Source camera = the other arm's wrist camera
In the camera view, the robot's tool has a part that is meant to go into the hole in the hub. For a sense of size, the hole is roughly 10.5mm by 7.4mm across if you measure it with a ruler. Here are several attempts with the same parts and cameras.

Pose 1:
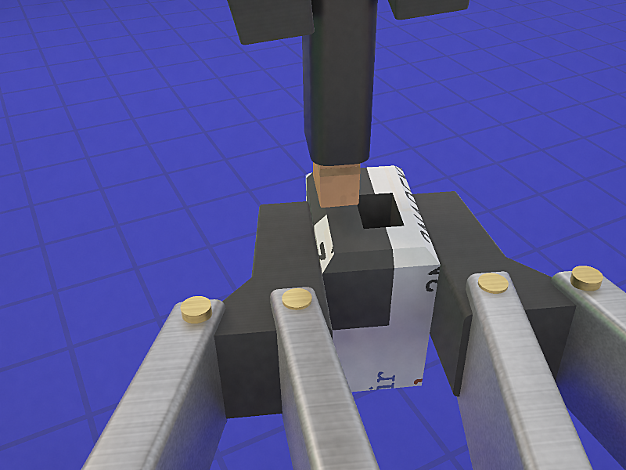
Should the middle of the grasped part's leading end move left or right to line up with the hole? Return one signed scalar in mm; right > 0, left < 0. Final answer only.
8.0
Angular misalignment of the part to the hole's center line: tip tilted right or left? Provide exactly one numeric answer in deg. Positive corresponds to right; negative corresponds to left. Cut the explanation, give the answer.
0
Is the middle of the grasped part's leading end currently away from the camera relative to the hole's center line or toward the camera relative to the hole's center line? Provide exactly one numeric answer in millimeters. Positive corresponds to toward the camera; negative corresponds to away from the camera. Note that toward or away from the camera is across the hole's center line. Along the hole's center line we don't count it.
1.4
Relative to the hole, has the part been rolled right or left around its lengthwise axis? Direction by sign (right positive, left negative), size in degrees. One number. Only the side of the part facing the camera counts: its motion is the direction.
1
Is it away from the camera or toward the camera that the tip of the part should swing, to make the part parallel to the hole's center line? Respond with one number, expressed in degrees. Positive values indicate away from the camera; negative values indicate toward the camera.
0
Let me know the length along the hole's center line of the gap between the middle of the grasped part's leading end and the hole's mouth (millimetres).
4.9

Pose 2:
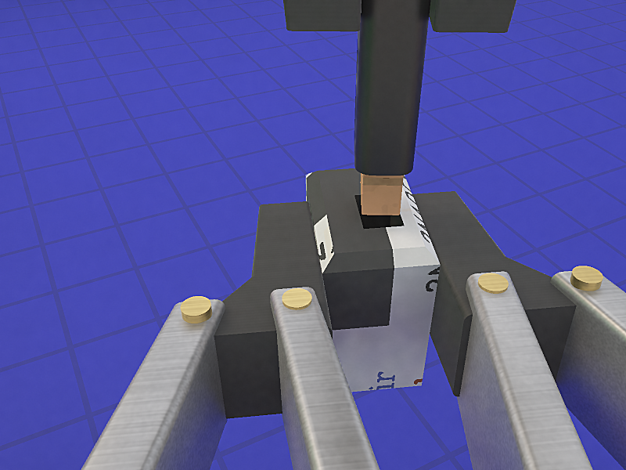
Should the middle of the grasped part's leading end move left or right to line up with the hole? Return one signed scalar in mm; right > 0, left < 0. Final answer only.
0.0
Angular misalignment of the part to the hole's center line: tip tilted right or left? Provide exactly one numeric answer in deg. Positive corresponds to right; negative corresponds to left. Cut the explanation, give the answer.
0
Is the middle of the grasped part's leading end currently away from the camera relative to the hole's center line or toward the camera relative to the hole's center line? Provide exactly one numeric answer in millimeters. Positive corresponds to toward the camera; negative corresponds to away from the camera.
0.0
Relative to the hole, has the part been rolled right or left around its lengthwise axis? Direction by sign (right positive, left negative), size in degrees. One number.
-8
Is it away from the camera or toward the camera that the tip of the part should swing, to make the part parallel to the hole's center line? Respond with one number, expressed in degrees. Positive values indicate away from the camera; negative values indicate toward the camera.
0
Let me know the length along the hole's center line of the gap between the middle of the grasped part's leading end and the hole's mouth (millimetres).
2.3

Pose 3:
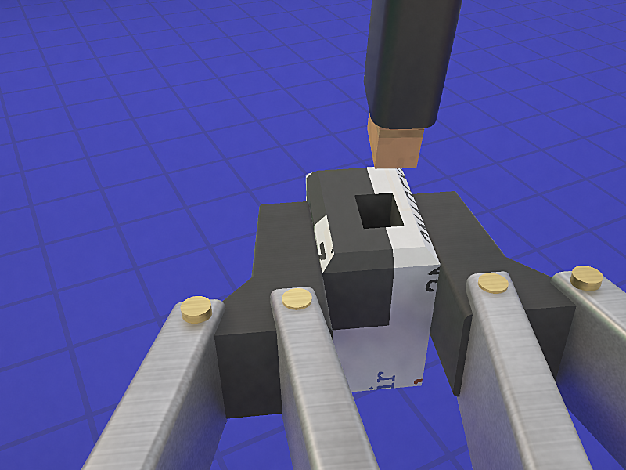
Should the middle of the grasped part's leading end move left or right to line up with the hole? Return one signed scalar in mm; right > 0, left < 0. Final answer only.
-1.3
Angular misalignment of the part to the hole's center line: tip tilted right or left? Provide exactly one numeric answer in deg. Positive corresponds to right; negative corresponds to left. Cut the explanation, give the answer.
-3
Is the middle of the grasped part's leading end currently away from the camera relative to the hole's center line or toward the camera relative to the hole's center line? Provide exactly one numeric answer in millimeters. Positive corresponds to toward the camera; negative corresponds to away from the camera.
4.3
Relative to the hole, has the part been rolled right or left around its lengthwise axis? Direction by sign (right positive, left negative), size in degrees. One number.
-2
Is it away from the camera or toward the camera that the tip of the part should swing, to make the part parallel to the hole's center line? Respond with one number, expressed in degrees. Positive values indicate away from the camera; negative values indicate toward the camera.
-9
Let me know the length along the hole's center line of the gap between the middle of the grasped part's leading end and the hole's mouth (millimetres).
15.4

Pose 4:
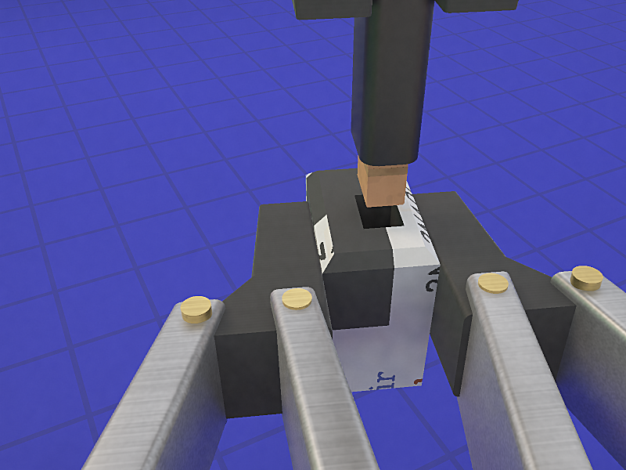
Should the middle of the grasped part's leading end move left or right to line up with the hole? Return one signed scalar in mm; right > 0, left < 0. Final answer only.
0.0
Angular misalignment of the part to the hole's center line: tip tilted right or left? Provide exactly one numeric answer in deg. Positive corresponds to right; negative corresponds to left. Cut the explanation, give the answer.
0
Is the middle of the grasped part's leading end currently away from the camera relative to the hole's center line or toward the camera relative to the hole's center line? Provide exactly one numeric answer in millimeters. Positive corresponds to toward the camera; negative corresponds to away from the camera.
0.0
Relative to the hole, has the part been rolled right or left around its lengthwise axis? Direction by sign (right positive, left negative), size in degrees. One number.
0
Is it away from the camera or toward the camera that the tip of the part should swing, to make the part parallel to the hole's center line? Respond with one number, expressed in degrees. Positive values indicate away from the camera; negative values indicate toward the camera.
0
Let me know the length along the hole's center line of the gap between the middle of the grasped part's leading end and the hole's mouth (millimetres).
4.3

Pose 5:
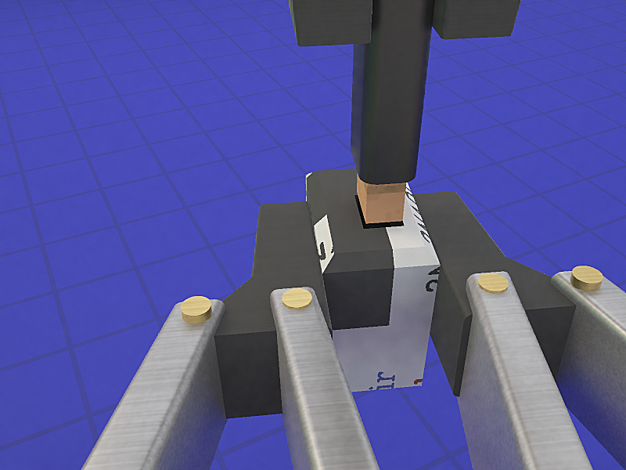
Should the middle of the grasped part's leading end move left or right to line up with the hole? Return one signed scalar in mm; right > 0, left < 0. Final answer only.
0.0
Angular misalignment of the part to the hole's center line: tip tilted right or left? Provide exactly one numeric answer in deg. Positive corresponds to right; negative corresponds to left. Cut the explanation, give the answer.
0
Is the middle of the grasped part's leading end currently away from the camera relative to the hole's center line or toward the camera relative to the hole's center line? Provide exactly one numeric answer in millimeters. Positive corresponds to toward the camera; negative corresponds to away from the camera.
0.0
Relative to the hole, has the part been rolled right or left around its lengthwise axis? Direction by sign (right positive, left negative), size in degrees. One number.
0
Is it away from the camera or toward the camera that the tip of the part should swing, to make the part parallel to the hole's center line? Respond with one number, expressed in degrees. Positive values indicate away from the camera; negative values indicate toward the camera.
0
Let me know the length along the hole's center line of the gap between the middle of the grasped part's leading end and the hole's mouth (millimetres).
0.7

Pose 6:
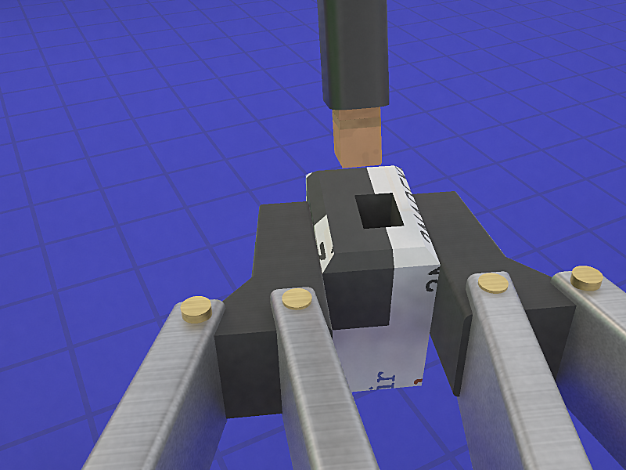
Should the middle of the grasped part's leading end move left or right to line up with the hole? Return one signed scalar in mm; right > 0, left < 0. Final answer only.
4.2
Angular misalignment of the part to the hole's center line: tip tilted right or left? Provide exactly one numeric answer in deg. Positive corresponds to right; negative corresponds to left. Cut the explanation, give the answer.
5
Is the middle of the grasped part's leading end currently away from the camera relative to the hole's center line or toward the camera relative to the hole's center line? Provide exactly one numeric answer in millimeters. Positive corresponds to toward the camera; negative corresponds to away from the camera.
1.2
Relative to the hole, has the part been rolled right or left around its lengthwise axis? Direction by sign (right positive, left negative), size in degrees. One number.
0
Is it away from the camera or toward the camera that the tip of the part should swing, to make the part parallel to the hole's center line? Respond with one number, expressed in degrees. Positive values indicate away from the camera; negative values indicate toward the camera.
17
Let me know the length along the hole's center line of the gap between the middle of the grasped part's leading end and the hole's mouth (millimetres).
11.2

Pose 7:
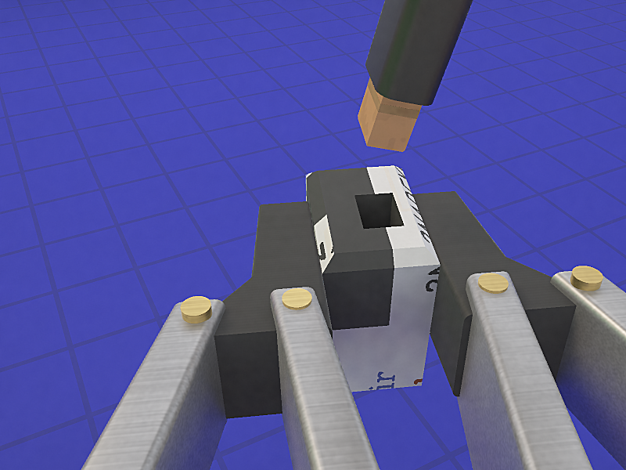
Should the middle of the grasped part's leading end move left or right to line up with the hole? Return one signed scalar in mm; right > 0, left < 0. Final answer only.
0.7
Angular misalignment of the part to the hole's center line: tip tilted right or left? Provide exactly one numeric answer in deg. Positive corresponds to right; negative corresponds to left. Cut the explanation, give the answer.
-14
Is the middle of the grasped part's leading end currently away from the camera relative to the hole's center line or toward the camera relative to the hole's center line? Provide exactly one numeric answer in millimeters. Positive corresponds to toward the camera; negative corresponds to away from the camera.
-2.3
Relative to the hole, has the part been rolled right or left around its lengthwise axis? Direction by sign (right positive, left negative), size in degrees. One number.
0
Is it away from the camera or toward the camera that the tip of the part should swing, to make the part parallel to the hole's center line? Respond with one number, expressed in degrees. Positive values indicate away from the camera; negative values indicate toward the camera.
3
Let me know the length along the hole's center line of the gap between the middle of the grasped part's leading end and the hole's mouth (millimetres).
14.3

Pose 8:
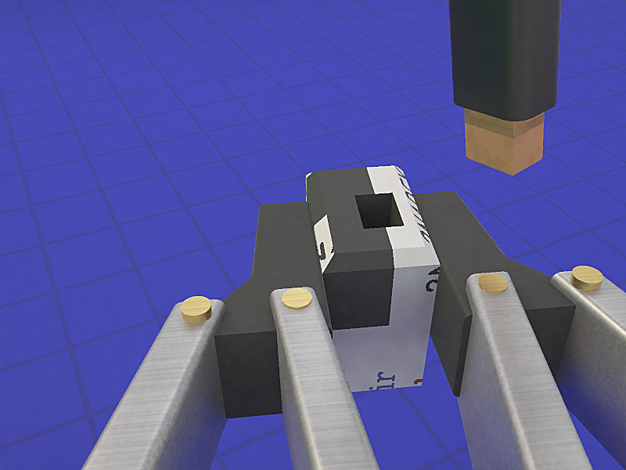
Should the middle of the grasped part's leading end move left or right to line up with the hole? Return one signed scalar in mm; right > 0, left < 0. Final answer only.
-19.8
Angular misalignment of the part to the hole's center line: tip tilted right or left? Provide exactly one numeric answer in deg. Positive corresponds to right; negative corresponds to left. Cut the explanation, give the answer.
10
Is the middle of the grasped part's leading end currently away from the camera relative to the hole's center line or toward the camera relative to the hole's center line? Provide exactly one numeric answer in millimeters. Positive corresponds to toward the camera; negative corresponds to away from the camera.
1.7
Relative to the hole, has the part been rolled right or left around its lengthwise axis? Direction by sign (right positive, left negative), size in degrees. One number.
28
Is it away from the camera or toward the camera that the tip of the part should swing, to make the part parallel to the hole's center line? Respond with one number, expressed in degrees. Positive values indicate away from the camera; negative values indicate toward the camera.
3
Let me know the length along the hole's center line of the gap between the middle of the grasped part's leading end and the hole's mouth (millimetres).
14.4
